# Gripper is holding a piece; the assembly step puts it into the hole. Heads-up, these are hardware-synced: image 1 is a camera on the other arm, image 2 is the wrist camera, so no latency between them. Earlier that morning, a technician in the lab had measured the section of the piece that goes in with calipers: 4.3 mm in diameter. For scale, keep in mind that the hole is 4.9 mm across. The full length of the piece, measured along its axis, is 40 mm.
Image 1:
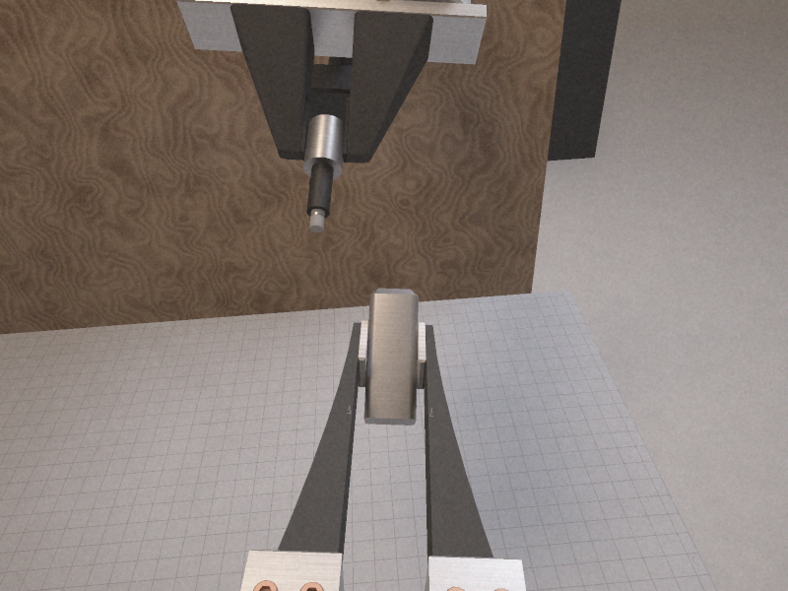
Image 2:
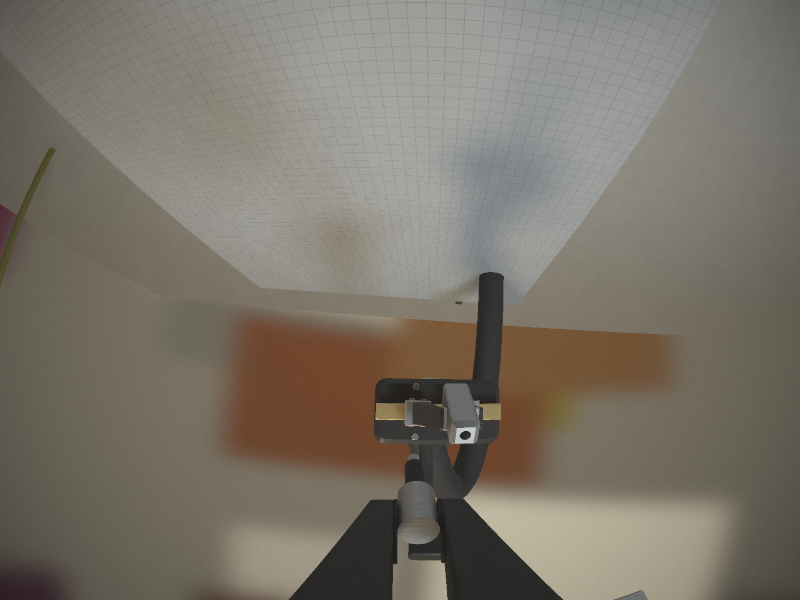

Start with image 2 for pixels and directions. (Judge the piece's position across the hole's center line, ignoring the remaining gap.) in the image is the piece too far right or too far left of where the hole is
too far left
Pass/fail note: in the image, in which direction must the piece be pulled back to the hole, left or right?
Right
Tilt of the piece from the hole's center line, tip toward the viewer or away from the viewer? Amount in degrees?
away, 7°
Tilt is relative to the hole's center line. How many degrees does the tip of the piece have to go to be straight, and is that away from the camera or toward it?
7°, toward the camera
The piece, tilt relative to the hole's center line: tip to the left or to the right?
left
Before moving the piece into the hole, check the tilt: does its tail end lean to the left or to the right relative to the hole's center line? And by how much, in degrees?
right, 2°
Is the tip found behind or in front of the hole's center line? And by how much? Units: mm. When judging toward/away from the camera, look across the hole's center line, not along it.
in front, 11.6 mm
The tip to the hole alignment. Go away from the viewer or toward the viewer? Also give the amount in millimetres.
away, 11.6 mm
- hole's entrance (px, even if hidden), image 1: (394,293)
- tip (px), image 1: (316,229)
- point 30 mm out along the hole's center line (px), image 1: (397,199)
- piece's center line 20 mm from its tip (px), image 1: (321,176)
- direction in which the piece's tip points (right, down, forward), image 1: [-0.03, 0.90, -0.44]
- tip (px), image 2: (413,457)
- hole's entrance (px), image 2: (465,435)
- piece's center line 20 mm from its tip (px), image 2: (415,489)
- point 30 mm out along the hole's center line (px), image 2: (476,481)
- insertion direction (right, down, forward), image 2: [0.00, -0.29, 0.96]
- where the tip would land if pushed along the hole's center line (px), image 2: (411,423)
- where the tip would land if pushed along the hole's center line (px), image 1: (310,298)
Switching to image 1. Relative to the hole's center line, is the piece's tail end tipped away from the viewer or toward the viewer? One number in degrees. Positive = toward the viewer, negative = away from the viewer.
-7
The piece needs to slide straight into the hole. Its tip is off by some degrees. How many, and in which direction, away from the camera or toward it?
7 degrees, toward the camera.
